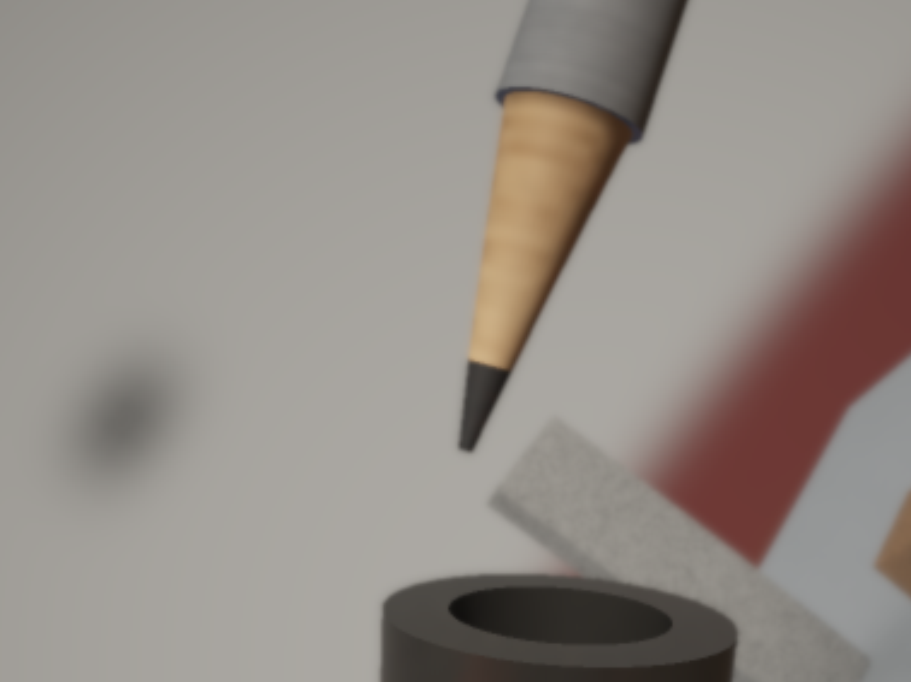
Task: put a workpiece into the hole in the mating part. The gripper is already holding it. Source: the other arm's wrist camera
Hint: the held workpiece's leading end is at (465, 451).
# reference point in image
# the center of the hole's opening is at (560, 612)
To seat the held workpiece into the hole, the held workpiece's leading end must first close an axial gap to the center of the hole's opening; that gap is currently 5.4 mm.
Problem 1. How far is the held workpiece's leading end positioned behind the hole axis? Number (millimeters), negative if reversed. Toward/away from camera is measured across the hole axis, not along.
+20

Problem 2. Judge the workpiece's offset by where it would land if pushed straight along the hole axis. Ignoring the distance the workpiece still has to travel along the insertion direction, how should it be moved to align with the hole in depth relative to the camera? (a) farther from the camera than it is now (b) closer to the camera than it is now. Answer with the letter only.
b

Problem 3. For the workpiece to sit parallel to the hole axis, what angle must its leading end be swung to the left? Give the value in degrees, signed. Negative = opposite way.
-12.3

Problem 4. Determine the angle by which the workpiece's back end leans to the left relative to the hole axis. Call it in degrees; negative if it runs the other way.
-12.3

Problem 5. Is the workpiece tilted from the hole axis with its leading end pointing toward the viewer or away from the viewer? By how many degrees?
Toward, 3.2°

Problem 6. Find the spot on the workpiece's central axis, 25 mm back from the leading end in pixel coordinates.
(576, 94)

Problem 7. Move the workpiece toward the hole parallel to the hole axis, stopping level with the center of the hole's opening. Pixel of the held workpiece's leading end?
(460, 532)

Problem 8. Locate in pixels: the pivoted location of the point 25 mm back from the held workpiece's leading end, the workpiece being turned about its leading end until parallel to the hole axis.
(495, 74)
